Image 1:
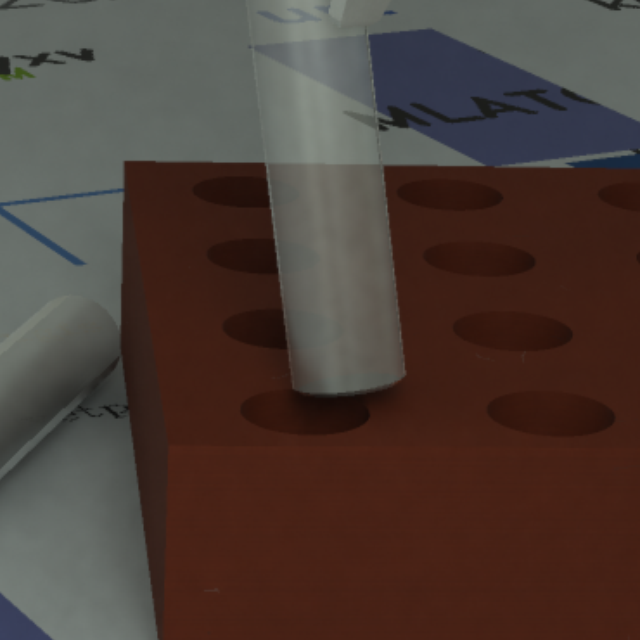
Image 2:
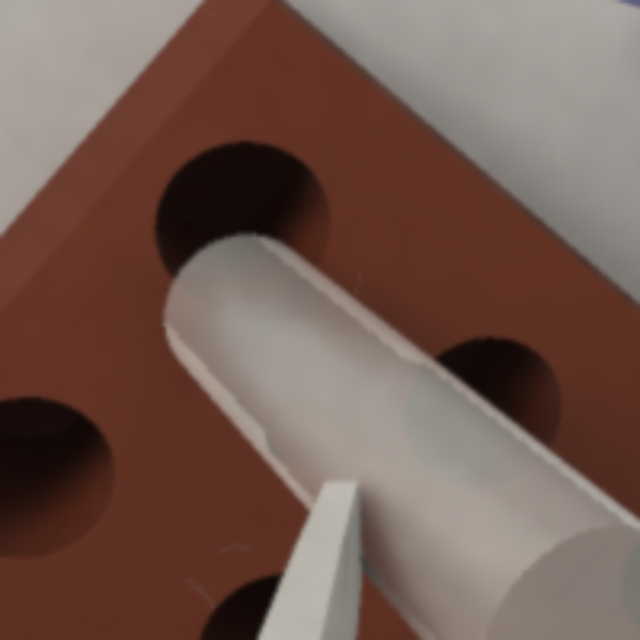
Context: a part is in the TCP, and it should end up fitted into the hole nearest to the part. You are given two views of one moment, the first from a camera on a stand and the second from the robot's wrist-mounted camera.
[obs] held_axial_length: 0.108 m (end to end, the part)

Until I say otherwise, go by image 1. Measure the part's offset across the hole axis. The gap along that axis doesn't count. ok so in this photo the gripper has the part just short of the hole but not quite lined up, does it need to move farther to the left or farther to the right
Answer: farther to the left

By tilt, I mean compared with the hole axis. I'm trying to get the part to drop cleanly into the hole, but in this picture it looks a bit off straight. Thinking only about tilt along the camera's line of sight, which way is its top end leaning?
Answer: Away from the camera

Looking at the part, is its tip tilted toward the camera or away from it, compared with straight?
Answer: toward

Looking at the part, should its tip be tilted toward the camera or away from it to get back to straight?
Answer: away

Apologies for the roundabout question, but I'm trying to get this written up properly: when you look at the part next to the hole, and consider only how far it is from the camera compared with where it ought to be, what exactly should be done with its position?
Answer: Move it closer to the camera

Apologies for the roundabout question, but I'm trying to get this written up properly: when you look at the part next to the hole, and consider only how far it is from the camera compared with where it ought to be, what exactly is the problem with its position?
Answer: It's too far from the camera

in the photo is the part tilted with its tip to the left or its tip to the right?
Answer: right
